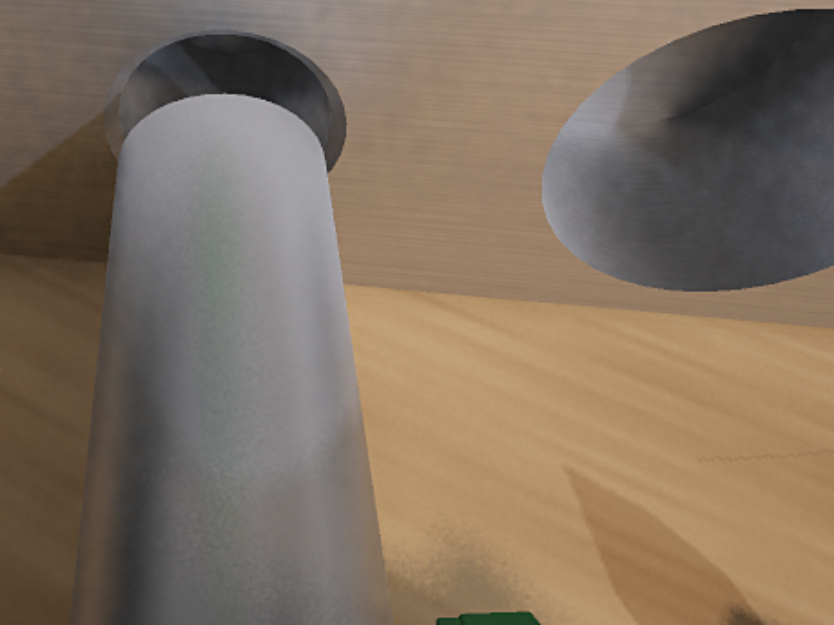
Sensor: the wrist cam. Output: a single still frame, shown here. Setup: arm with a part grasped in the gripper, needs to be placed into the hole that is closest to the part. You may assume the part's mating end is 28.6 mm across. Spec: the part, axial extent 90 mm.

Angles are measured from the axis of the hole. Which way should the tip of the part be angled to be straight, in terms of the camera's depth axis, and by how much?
Away from the camera, 2.0°
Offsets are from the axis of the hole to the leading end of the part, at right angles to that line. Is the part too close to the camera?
No.
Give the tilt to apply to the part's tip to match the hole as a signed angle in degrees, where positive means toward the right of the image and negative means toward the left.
+3.7°
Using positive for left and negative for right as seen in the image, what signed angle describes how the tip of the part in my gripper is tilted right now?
3.7°
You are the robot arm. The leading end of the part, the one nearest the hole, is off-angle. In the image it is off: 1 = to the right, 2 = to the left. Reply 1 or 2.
2
